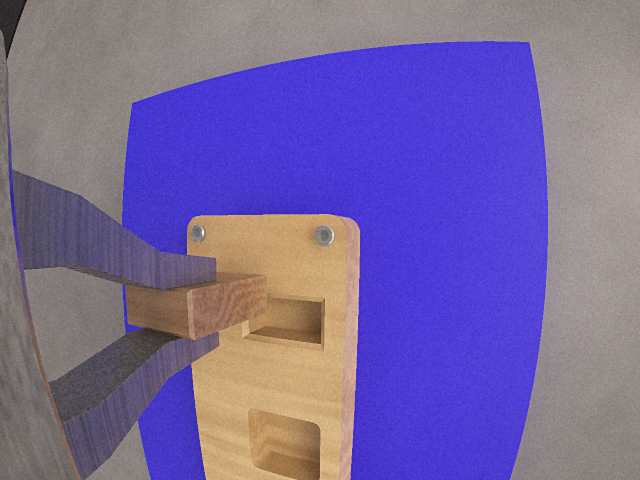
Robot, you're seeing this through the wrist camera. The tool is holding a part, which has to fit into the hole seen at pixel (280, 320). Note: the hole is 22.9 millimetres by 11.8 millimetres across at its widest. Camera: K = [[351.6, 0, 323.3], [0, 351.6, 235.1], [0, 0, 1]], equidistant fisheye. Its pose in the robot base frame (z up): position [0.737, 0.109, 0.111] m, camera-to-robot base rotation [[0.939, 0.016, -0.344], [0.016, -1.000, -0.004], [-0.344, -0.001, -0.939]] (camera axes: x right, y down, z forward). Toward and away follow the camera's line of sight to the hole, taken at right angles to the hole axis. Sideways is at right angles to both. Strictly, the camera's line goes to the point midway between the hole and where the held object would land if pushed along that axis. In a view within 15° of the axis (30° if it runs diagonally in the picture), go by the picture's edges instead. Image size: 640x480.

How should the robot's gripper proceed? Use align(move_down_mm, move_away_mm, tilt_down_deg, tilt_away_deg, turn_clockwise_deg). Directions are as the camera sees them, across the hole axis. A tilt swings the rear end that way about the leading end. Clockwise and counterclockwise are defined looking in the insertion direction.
align(11.9, -9.1, 0, 0, 1)

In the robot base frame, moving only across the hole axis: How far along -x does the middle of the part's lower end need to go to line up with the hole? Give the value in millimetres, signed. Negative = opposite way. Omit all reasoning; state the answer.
-12.9

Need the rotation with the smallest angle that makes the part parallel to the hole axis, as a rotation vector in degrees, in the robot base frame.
[0, 0, 0]

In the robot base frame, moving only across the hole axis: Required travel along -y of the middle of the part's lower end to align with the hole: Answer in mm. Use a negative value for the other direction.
7.6

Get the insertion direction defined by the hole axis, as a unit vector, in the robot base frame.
[0.00, 0.00, -1.00]

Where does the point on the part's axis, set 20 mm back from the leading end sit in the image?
(188, 301)

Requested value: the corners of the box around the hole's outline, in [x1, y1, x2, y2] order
[245, 295, 319, 345]

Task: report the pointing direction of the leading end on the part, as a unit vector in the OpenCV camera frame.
[0.34, 0.00, 0.94]

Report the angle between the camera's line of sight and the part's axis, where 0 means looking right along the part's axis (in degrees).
35.6

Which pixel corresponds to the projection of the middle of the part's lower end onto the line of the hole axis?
(275, 322)

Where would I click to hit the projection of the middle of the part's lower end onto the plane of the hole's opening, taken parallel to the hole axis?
(241, 289)
